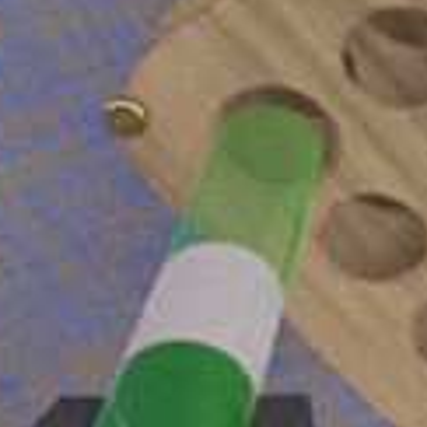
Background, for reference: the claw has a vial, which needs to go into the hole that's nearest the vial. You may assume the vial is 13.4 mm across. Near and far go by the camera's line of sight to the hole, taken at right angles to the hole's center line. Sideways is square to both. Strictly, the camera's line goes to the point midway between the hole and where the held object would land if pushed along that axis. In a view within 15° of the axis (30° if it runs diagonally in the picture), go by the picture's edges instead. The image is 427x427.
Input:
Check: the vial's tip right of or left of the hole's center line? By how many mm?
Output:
left, 0.4 mm
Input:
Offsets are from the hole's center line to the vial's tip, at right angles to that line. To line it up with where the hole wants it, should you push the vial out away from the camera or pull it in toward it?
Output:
Push out
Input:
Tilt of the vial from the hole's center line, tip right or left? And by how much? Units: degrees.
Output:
left, 1°
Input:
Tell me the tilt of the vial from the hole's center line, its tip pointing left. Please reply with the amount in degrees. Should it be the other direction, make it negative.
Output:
+1
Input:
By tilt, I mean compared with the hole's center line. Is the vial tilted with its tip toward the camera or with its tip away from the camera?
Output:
It's tilted 5° with its tip away from the camera.
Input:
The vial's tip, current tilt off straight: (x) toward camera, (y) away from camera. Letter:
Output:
y
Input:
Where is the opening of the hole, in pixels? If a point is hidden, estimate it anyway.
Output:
[275, 141]
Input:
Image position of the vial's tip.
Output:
[270, 146]
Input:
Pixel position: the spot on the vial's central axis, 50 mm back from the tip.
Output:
[184, 397]
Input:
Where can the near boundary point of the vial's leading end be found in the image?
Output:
[284, 107]
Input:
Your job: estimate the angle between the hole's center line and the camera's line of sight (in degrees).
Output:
35°
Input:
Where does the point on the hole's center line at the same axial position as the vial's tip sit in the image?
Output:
[271, 153]
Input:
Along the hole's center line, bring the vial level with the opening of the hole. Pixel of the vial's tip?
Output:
[275, 134]
